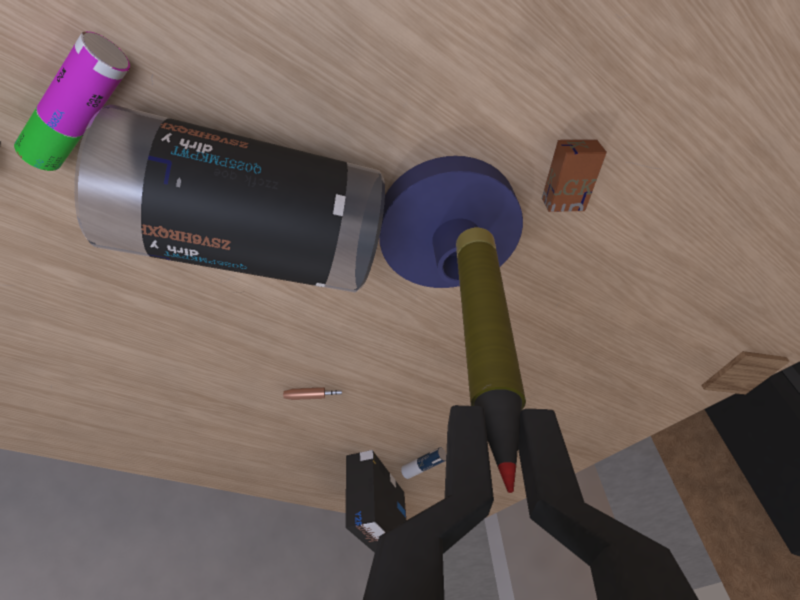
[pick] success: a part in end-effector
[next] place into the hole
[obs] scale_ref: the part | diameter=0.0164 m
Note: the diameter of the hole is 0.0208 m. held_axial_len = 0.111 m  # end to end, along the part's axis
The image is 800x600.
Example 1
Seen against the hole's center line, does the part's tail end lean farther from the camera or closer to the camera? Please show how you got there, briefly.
Leading end at [475, 242]
50 mm back along its center line: [486, 324]
If it were straight, that would be at [500, 329]
The difference has a component of 7.4 px closer to the camera
At about 1.8 px/mm, that's 7.4 / 1.8 = 4.1 mm
Its tail end leans asin(4.1 / 50) = 5° that way, so its leading end points farther from the camera
So: Closer
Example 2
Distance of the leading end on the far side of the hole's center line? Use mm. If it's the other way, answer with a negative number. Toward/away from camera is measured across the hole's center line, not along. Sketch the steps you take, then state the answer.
Leading end at [475, 242], hole at [463, 265]
Gap along the axis ≈ 21.8 mm
Pushed straight in, it lands at [466, 213]
Its miss has a component of 49.6 px closer to the camera
Scale that way ≈ 1.58 px/mm
Offset = 49.6 / 1.58 = 31.4 mm
So: -31.4
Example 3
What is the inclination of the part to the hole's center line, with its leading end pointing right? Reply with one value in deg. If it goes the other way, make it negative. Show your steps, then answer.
Leading end at [475, 242]
50 mm back along its center line: [486, 324]
If it were straight, that would be at [500, 329]
The difference has a component of 12.2 px left
At about 2.87 px/mm, that's 12.2 / 2.87 = 4.3 mm
Its tail end leans asin(4.3 / 50) = 5° that way, so its leading end points right
So: +5
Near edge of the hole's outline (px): [459, 251]
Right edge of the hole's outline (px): [483, 260]
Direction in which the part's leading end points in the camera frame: [0.04, -0.68, 0.73]
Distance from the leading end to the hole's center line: 32.4 mm
